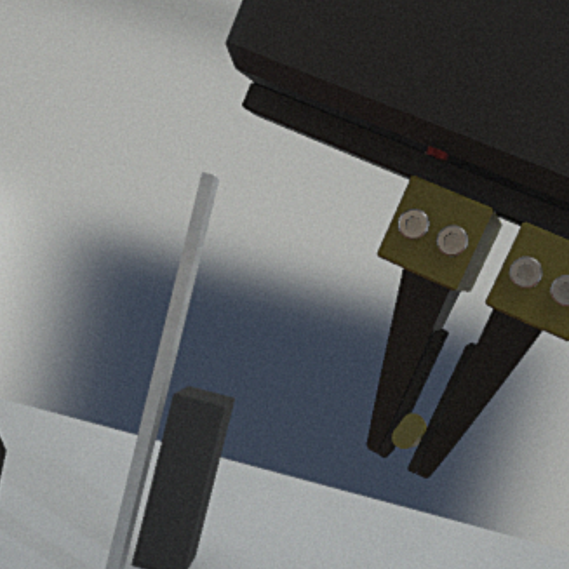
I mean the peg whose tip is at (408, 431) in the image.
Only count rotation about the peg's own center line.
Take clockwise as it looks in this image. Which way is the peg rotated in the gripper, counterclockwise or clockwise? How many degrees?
Clockwise, 11°
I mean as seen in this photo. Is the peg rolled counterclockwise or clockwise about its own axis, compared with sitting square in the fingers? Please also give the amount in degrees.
Clockwise, 11°
